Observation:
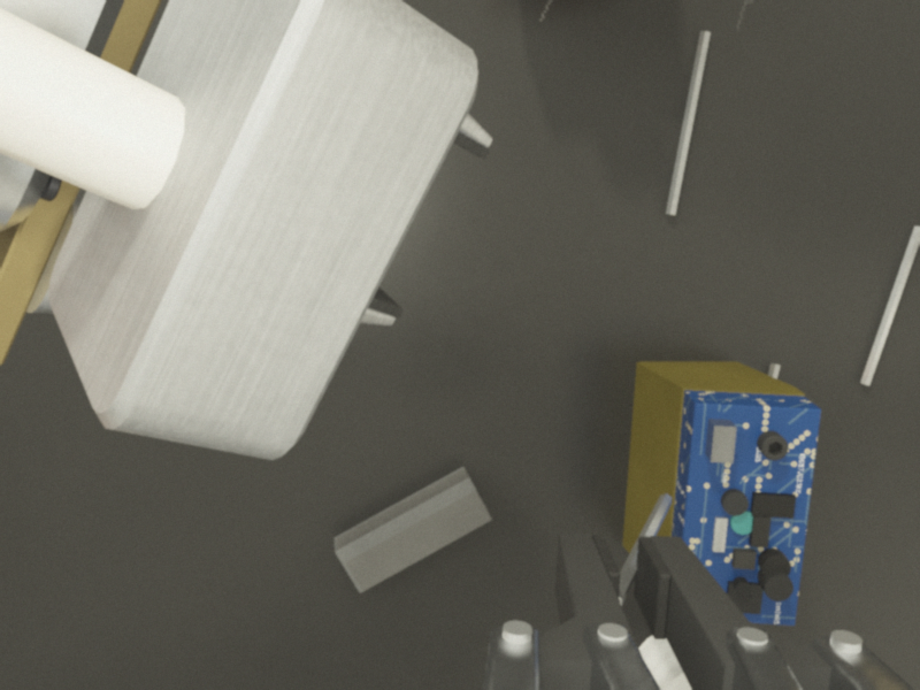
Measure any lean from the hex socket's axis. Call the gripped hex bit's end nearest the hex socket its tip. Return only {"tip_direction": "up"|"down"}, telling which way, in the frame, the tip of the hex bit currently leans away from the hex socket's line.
{"tip_direction": "up"}

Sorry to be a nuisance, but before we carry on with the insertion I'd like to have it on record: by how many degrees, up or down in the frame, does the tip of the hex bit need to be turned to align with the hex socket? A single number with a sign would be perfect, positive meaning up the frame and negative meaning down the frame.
-2°

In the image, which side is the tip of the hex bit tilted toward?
Right

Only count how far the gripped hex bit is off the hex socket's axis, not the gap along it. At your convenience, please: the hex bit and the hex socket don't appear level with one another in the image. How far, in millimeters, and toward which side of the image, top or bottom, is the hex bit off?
Toward the bottom, 12.0 mm

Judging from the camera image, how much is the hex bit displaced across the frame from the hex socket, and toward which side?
28.6 mm toward the left

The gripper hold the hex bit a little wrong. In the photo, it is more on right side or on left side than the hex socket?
Left side

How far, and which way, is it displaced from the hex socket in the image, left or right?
28.6 mm left
